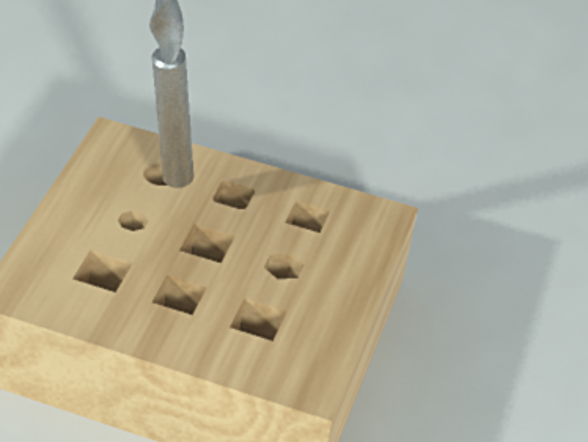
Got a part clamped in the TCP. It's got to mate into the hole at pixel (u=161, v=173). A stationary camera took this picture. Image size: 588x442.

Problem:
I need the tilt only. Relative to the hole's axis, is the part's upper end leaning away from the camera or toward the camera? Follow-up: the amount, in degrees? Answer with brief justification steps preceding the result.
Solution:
If it were straight, the part would be seen about 49° from end-on
It's seen about 42° from end-on
Its upper end leans 49 - 42 = 7° toward the camera, so its leading end points away from the camera
So: Toward, 7°
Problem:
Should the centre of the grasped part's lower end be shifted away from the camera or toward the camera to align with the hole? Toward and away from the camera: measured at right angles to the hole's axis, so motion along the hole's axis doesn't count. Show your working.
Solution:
Leading end at (178, 178), hole at (161, 173)
Gap along the axis ≈ 9.3 mm
Pushed straight in, it lands at (176, 204)
Its miss has a component of 29.1 px toward the camera
Scale that way ≈ 2.37 px/mm
Offset = 29.1 / 2.37 = 12.3 mm
So: Away
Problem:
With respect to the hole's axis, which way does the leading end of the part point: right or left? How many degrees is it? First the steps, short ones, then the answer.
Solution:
Leading end at (178, 178)
50 mm back along its center line: (167, 42)
If it were straight, that would be at (191, 26)
The difference has a component of 22.5 px left
At about 4.04 px/mm, that's 22.5 / 4.04 = 5.6 mm
Its upper end leans asin(5.6 / 50) = 6° that way, so its leading end points right
So: Right, 6°
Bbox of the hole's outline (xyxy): [144, 163, 177, 184]
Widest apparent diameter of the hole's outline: 33 px
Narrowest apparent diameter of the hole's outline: 22 px
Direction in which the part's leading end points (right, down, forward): [0.08, 0.65, 0.75]
